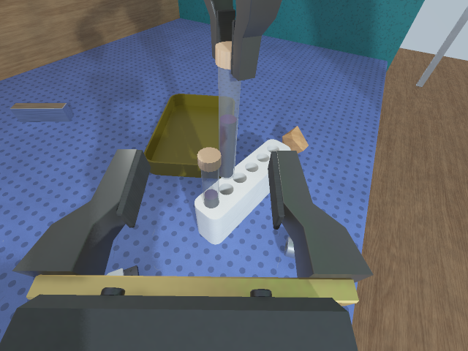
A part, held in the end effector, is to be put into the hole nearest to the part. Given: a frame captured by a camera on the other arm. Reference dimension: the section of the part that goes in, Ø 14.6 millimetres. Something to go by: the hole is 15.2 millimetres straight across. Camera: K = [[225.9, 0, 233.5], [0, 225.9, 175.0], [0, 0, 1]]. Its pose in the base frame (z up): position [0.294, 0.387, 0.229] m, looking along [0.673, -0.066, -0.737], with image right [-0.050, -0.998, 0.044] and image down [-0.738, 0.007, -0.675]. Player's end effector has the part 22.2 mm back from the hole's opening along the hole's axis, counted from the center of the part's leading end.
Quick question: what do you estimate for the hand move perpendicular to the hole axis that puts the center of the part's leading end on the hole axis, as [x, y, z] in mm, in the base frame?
[0.1, -0.2, 0.0]

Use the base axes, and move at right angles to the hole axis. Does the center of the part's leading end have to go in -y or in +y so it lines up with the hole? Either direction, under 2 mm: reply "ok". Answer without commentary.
ok

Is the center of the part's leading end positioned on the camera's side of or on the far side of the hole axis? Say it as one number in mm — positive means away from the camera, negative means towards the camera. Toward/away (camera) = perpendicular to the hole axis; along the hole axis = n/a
-0.1

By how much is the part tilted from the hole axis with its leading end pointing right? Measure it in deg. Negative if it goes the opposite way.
0

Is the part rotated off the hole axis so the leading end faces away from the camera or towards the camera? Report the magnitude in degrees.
0 degrees

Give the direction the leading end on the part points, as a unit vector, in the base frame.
[0.00, 0.00, -1.00]

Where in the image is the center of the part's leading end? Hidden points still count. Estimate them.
(226, 174)

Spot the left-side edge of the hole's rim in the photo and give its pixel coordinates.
(218, 188)

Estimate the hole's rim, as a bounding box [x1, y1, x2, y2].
[218, 183, 233, 195]

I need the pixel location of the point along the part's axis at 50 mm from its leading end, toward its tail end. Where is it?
(227, 130)

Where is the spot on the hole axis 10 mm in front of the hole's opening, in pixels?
(226, 182)

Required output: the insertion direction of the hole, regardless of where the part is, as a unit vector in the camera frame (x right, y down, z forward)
[-0.04, 0.67, 0.74]

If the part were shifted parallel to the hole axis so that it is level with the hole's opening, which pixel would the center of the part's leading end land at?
(226, 189)

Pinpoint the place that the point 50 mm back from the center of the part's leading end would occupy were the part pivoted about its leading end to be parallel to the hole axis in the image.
(227, 130)
